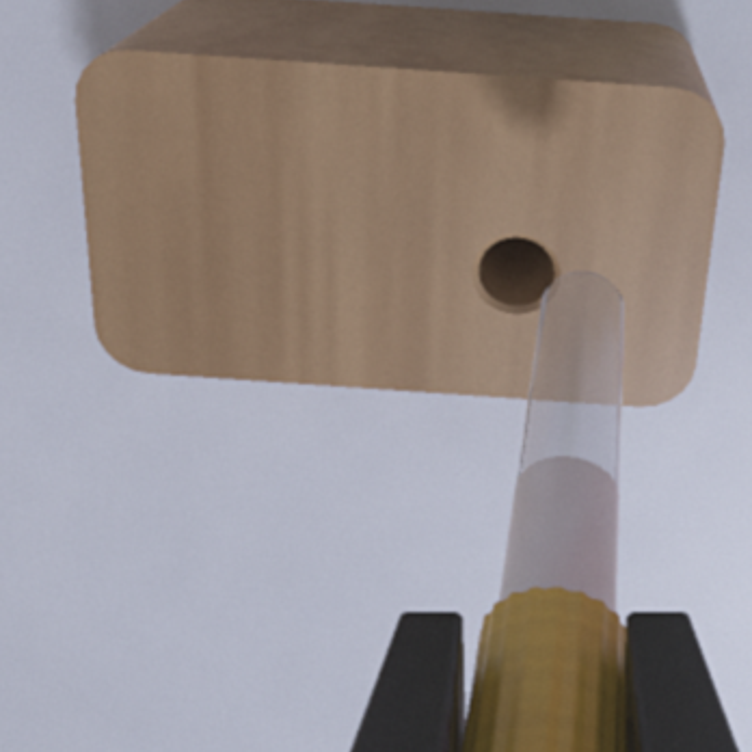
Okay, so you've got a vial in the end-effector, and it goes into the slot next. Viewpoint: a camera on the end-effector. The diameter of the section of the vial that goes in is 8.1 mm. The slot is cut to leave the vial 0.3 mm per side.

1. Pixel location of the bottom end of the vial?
x=583, y=302

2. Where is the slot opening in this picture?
x=516, y=274

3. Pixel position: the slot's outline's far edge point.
x=515, y=308

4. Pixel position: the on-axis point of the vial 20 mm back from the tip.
x=571, y=442

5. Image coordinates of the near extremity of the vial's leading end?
x=584, y=270

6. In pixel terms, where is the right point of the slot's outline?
x=554, y=276

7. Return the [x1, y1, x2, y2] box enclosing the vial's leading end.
[546, 270, 620, 332]

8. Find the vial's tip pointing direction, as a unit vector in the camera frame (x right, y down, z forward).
[0.08, -0.48, 0.88]

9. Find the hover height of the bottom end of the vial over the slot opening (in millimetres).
17.2 mm

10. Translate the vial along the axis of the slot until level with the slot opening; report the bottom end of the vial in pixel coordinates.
x=581, y=230

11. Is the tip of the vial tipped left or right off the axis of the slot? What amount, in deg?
Right, 3 degrees

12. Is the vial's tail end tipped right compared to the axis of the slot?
No

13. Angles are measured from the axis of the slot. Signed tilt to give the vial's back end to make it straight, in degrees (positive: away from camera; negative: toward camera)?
-8°

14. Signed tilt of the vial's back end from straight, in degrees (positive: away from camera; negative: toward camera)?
+8°

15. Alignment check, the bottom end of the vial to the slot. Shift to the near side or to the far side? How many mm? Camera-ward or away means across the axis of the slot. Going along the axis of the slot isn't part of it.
Far side, 5.8 mm

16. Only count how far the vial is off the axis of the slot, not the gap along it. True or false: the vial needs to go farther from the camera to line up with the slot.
True
